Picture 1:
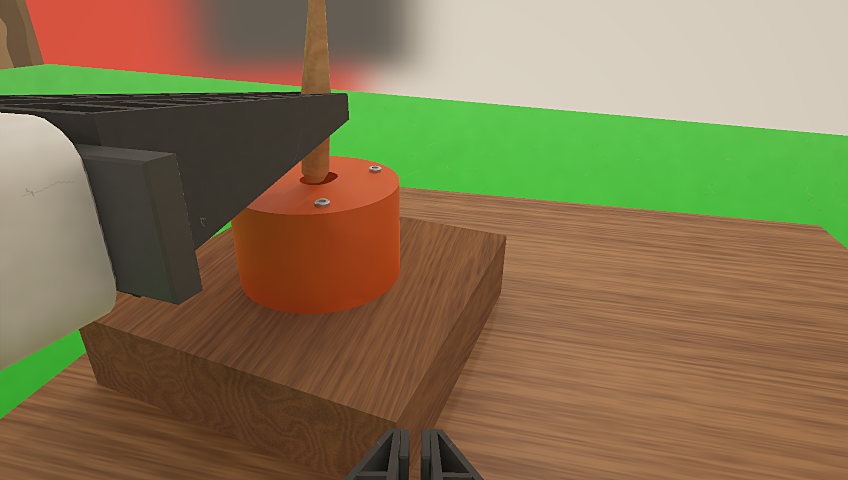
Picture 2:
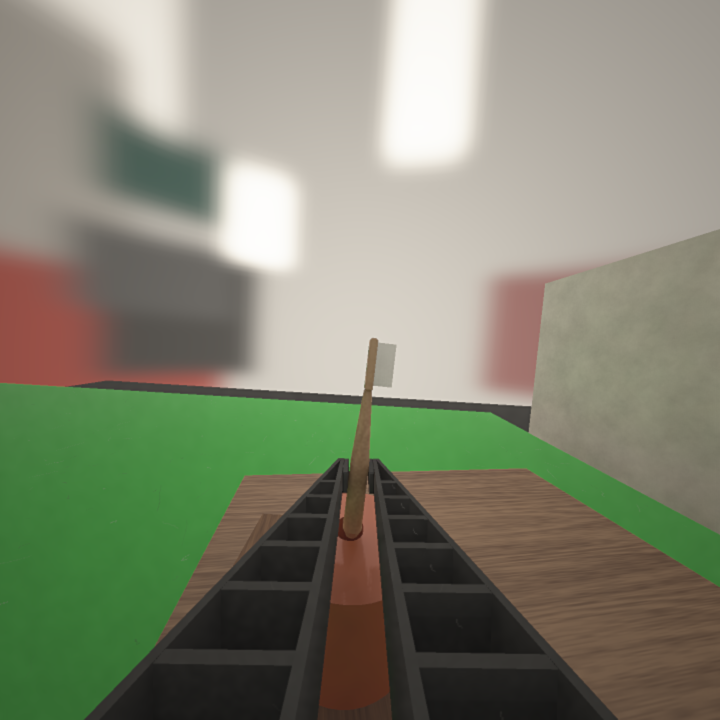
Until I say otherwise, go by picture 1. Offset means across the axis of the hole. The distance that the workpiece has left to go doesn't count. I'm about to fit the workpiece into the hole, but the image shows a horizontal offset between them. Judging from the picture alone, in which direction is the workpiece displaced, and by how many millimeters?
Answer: Left, 1 mm.

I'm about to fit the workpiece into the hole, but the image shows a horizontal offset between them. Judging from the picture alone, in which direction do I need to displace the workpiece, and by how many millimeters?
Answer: Right, 1 mm.

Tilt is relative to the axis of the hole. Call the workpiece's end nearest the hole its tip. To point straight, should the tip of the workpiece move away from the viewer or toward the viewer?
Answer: away

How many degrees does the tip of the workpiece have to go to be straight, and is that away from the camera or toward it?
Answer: 2°, away from the camera

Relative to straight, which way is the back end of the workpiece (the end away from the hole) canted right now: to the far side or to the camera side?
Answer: Far side

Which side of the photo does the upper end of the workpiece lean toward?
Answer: The right.

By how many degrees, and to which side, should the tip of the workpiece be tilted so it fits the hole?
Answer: 5° to the right

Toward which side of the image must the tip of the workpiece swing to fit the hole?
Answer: Right

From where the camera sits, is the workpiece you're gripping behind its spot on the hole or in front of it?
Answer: In front
